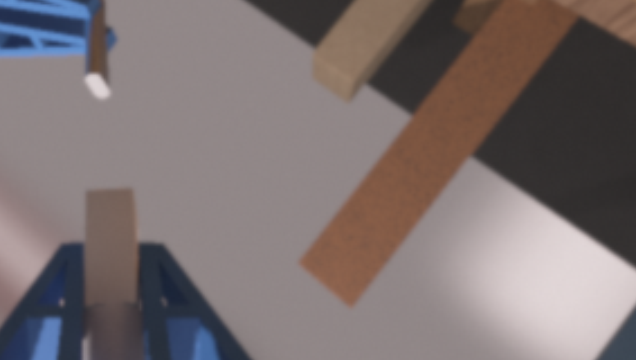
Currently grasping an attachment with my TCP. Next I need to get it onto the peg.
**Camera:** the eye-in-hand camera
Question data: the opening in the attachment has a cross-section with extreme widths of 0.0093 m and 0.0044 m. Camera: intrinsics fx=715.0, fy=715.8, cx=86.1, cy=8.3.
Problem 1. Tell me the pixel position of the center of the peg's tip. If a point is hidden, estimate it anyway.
(97, 85)
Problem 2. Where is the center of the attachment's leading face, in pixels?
(112, 207)
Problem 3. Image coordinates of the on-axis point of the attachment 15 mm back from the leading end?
(113, 275)
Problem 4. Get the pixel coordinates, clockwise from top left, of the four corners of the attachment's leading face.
(85, 189), (133, 186), (138, 225), (93, 227)
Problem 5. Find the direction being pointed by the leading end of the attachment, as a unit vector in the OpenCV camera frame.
[0.02, -0.68, 0.73]
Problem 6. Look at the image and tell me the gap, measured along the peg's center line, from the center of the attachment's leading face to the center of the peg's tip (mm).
29
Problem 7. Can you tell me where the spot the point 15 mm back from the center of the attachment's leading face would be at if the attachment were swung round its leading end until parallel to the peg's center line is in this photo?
(115, 273)
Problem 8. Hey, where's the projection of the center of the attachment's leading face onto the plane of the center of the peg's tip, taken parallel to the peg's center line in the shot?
(107, 104)
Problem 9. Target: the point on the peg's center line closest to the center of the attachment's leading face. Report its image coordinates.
(101, 189)
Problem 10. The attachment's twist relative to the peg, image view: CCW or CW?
CW
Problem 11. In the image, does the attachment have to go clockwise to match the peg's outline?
No.
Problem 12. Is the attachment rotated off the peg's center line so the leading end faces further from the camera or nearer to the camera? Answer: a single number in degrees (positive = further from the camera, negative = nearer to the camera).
-3
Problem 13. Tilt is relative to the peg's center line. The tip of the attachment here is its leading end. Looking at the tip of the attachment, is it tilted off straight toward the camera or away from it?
Toward
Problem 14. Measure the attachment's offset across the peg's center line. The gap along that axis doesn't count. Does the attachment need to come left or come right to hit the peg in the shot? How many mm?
Left, 2 mm
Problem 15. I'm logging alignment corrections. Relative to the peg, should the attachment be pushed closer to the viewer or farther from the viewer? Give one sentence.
It should be pushed closer to the viewer.
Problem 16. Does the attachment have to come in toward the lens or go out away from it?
in
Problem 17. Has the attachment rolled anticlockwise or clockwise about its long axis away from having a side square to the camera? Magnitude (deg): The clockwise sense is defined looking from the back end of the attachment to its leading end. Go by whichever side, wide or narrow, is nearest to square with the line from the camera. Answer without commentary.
5° anticlockwise
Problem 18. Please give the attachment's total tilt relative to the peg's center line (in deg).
4
